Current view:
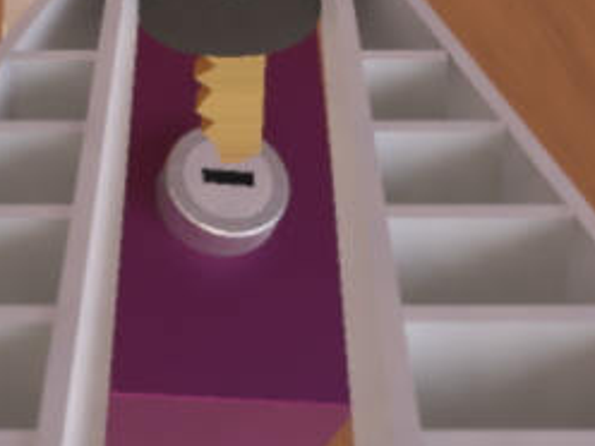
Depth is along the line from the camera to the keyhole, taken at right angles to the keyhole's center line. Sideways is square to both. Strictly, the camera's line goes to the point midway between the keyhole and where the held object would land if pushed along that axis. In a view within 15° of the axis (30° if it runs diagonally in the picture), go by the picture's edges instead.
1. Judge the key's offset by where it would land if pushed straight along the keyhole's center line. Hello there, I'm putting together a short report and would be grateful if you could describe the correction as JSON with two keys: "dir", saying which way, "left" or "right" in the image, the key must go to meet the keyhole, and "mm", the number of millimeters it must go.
{"dir": "right", "mm": 1.3}
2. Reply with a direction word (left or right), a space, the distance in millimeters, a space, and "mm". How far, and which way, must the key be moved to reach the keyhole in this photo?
right 1.3 mm
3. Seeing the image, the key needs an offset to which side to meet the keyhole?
The right
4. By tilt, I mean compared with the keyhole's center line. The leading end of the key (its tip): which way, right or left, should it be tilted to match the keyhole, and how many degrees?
Left, 10°
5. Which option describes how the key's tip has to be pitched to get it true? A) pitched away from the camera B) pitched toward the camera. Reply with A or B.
B
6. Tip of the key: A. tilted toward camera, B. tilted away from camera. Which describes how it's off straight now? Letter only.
B
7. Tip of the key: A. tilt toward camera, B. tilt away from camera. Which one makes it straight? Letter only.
A
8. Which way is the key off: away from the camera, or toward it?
toward
